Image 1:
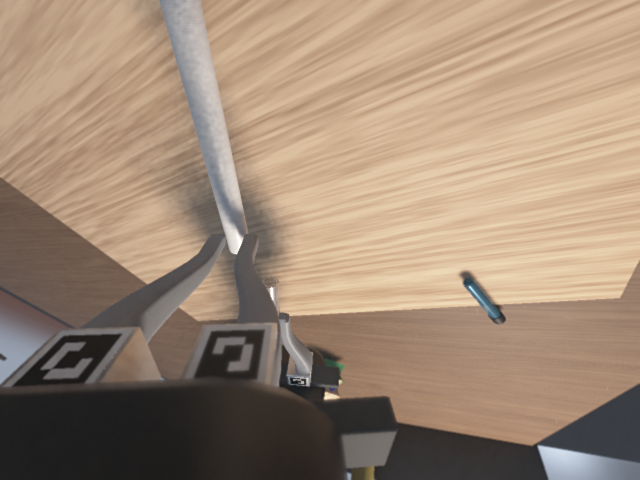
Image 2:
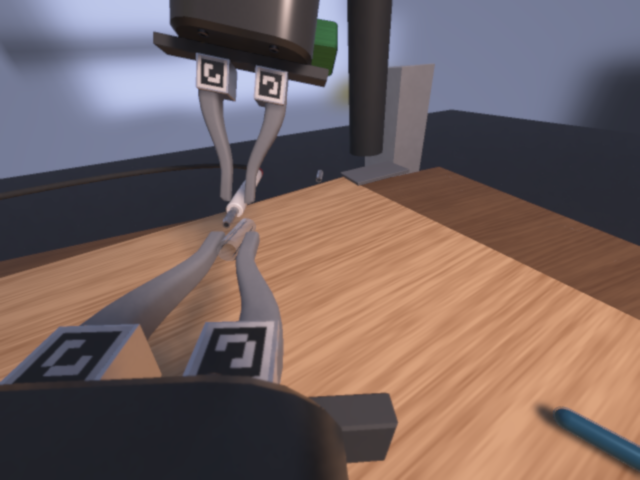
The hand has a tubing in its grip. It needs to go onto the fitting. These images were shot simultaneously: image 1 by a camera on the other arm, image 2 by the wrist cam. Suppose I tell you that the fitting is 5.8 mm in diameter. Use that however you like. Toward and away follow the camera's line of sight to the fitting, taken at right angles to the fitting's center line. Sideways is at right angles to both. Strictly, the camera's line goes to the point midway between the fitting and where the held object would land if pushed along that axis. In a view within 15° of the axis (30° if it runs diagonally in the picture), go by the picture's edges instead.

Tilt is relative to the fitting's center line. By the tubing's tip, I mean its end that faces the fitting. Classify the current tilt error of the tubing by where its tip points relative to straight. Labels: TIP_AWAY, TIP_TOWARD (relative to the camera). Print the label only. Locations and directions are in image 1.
TIP_AWAY

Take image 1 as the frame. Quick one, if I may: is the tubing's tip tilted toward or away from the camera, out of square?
Away

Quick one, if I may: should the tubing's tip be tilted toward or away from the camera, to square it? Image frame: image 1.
Toward

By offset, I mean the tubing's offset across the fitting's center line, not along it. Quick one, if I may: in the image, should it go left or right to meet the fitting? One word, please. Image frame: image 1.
left

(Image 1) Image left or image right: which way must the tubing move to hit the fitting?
Image left

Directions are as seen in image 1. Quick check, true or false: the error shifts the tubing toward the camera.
True

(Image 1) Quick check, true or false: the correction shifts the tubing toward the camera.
False
